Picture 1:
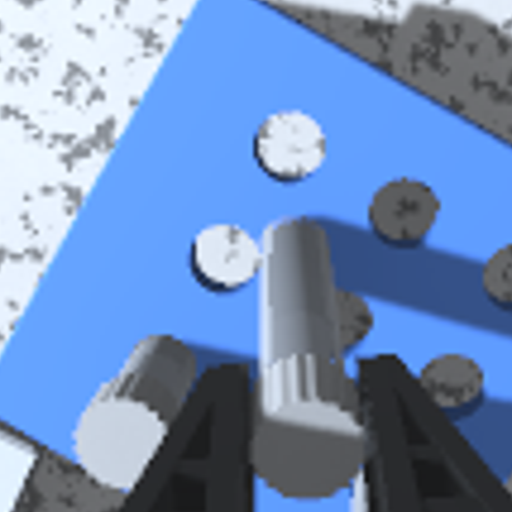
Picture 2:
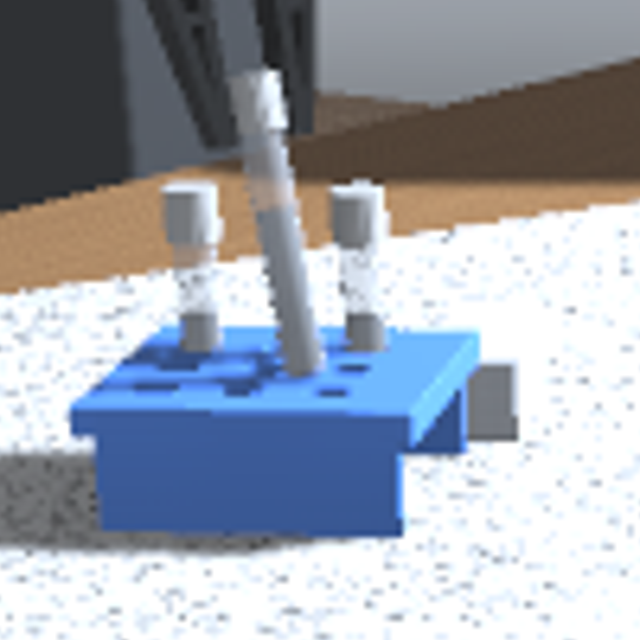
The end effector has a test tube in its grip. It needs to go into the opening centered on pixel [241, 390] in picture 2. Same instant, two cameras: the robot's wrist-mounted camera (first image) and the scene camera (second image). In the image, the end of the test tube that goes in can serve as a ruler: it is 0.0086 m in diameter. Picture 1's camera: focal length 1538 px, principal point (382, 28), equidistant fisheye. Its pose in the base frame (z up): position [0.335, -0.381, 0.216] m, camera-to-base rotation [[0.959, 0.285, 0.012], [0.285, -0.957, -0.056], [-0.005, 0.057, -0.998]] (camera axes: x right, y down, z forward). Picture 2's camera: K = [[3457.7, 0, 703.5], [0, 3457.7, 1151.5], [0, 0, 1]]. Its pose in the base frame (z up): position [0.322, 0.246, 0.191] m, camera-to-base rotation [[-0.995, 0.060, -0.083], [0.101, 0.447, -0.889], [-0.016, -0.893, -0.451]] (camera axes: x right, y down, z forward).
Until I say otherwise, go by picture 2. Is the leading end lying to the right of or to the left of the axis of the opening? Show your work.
Leading end at (305, 373), opening at (241, 390)
Gap along the axis ≈ 0.8 mm
Pushed straight in, it lands at (306, 377)
Its miss has a component of 65.6 px right
Scale that way ≈ 5.25 px/mm
Offset = 65.6 / 5.25 = 12.5 mm
Answer: Right
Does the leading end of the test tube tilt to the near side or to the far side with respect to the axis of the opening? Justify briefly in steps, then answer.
If it were straight, the test tube would be seen about 76° from end-on
It's seen about 84° from end-on
Its tail end leans 84 - 76 = 8° to the far side, so its leading end points to the near side
Answer: Near side
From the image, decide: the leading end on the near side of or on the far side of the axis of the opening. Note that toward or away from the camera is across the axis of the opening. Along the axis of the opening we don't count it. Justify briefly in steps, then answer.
Leading end at (305, 373), opening at (241, 390)
Gap along the axis ≈ 0.8 mm
Pushed straight in, it lands at (306, 377)
Its miss has a component of 9.4 px to the far side
Scale that way ≈ 1.3 px/mm
Offset = 9.4 / 1.3 = 7.2 mm
Answer: Far side
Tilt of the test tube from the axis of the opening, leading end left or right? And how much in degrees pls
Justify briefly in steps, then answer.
Leading end at (305, 373)
50 mm back along its center line: (255, 105)
If it were straight, that would be at (287, 106)
The difference has a component of 32.1 px left
At about 5.38 px/mm, that's 32.1 / 5.38 = 6.0 mm
Its tail end leans asin(6.0 / 50) = 7° that way, so its leading end points right
Answer: Right, 7°
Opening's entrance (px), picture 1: (404, 213)
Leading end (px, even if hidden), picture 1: (294, 243)
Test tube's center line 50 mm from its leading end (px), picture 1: (306, 423)
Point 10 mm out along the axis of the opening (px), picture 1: (405, 228)
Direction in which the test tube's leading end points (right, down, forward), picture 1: [-0.08, -0.21, 0.97]
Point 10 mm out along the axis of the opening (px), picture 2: (237, 337)
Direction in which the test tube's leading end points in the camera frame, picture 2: [0.15, 0.93, 0.34]
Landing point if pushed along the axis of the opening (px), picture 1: (294, 242)
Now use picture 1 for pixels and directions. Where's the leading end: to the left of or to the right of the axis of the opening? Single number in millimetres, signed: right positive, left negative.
-13.9
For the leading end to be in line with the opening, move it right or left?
Right
